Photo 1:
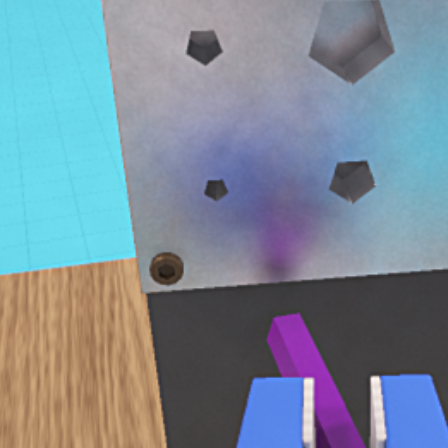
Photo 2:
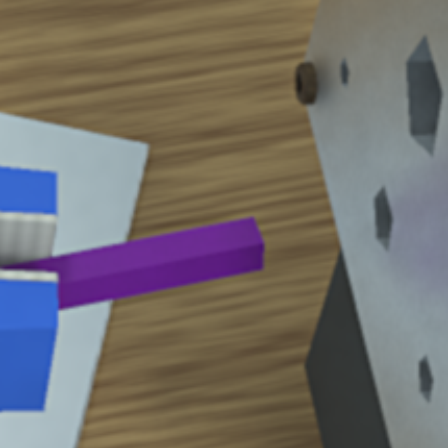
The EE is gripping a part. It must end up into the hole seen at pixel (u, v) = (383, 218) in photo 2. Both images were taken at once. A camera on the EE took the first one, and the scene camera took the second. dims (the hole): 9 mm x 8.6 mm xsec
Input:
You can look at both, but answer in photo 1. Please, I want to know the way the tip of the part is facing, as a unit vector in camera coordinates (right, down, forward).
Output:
[-0.28, -0.46, 0.84]

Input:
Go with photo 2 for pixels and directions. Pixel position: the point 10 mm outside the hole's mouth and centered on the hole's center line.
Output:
(310, 222)

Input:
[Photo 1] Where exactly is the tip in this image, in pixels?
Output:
(287, 330)

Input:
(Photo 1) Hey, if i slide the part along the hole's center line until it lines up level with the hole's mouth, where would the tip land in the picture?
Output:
(282, 301)

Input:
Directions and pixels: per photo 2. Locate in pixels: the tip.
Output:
(255, 243)

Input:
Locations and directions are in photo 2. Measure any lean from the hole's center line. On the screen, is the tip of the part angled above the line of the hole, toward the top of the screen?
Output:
Yes

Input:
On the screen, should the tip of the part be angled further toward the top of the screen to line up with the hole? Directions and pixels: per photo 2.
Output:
No

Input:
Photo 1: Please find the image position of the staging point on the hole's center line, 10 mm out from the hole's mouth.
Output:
(361, 201)

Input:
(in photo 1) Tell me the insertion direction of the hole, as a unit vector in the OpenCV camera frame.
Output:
[-0.13, -0.47, 0.88]

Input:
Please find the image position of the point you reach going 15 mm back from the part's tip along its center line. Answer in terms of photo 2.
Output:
(158, 262)

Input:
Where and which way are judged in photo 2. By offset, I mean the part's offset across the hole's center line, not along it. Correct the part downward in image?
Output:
No

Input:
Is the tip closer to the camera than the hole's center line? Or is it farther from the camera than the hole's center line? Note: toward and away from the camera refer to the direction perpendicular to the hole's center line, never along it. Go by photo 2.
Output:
Farther

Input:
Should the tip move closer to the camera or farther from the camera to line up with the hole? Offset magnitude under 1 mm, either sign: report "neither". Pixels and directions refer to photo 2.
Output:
Closer

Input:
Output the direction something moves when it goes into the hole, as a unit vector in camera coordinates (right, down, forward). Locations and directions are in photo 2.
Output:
[0.99, -0.06, 0.08]

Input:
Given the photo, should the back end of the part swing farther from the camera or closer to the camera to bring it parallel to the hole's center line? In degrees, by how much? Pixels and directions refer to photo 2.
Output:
4° farther

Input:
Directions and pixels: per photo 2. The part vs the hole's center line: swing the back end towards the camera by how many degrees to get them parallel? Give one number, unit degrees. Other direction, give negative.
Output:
-4

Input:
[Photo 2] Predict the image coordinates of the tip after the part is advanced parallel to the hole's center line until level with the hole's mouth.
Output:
(329, 238)

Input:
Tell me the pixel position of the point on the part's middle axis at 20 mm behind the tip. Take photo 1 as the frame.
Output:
(315, 393)

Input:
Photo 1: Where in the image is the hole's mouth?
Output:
(352, 180)
